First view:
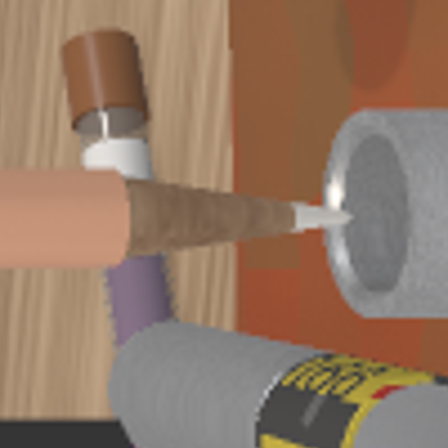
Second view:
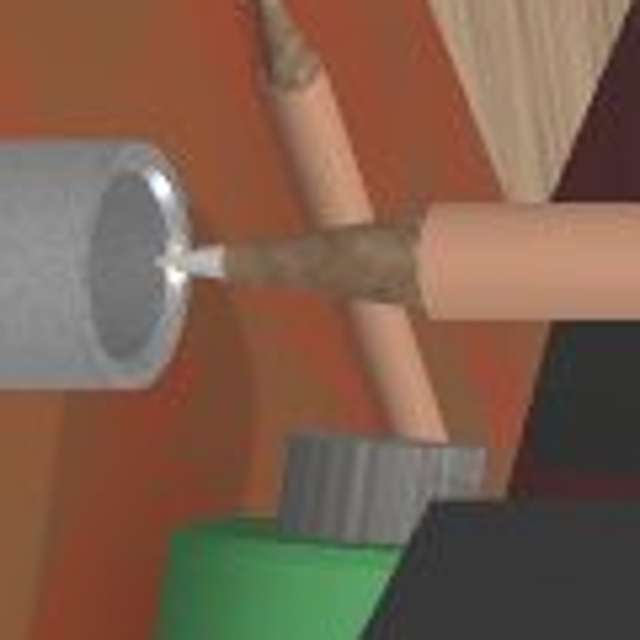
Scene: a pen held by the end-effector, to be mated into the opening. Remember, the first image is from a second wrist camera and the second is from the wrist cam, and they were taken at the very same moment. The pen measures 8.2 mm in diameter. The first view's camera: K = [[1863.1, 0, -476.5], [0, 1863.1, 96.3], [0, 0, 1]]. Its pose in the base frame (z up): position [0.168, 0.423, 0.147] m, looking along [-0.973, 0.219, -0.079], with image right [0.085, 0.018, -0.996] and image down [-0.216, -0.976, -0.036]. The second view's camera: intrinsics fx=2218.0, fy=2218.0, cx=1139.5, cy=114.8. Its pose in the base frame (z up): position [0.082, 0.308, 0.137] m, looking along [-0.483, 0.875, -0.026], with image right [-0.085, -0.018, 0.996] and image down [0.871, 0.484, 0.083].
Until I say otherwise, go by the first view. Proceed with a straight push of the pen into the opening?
Yes. It's lined up and straight, so slide it straight in.
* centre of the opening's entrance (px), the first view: (367, 214)
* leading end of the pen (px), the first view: (348, 217)
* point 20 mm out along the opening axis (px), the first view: (123, 214)
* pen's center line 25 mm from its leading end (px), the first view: (44, 217)
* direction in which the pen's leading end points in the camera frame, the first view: [1.00, 0.00, 0.00]
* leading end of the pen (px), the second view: (158, 261)
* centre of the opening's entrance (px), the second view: (138, 265)
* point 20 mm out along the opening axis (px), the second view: (427, 265)
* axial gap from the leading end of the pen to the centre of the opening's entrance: 0.1 cm
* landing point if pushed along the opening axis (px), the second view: (137, 261)
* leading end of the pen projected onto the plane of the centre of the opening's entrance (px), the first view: (366, 217)
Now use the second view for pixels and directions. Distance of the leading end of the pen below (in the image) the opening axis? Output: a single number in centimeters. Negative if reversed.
0.0
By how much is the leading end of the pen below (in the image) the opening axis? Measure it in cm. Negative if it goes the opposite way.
0.0
